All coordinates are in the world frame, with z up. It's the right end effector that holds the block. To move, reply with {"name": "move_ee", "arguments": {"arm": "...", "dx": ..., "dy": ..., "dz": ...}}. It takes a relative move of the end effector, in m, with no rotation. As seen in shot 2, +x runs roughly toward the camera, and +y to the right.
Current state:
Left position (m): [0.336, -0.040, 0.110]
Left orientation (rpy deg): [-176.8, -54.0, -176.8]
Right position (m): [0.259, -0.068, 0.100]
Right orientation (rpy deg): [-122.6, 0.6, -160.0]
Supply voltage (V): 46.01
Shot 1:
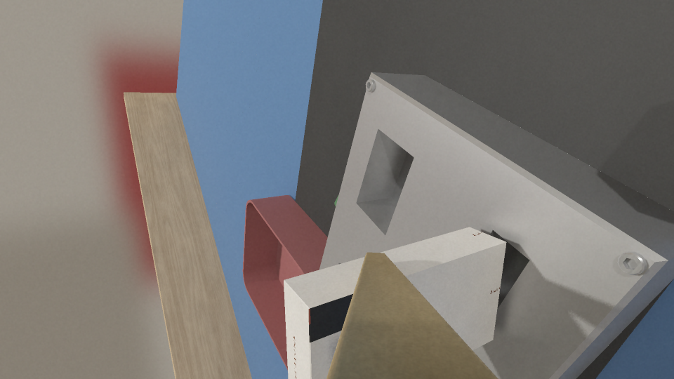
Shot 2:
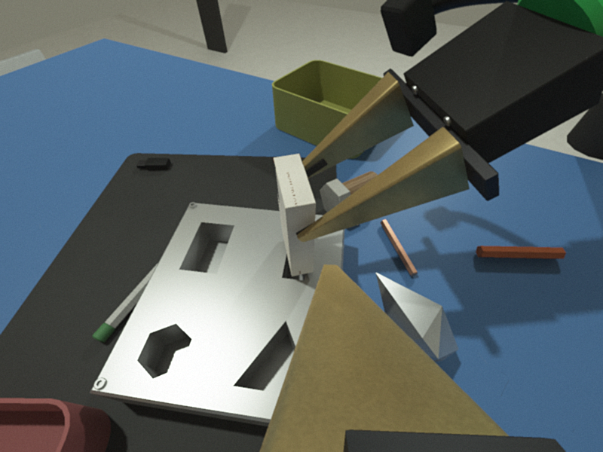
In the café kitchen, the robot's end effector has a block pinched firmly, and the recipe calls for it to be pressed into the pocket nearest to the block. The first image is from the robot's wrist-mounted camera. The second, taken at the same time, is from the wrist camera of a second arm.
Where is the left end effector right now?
[0.336, -0.040, 0.110]
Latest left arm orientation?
[-176.8, -54.0, -176.8]
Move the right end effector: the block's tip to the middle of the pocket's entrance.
{"name": "move_ee", "arguments": {"arm": "right", "dx": 0.002, "dy": 0.000, "dz": -0.004}}
